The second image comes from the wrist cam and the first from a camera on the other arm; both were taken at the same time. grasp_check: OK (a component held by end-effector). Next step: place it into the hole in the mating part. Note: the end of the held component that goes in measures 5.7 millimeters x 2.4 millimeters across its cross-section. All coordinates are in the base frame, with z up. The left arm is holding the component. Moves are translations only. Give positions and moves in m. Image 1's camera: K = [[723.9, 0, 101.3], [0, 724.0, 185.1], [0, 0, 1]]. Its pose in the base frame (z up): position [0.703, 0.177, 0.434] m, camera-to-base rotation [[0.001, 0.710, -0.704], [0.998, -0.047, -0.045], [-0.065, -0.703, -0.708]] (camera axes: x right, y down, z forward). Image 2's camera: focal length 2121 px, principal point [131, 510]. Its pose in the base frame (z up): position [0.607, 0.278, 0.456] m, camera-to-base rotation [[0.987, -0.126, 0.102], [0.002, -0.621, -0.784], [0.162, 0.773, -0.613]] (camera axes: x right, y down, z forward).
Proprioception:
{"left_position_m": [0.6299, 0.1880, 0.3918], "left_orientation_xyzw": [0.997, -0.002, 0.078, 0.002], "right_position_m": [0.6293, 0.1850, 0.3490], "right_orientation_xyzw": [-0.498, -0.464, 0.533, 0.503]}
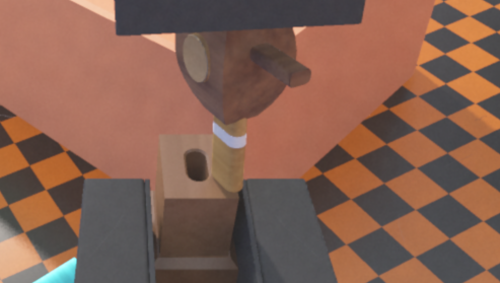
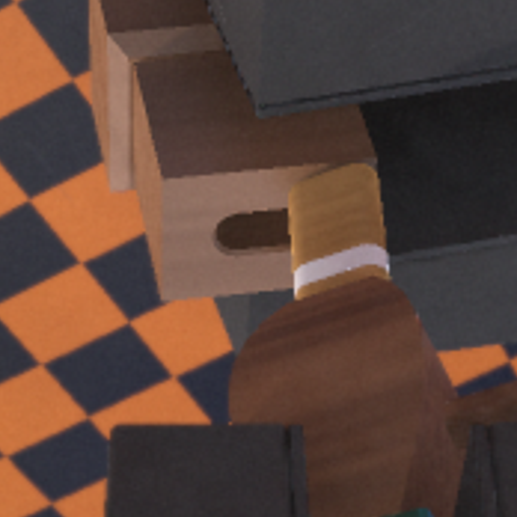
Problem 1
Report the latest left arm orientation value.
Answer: [0.997, -0.002, 0.078, 0.002]
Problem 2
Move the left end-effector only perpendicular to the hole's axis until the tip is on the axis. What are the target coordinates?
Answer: [0.6261, 0.1844, 0.3920]
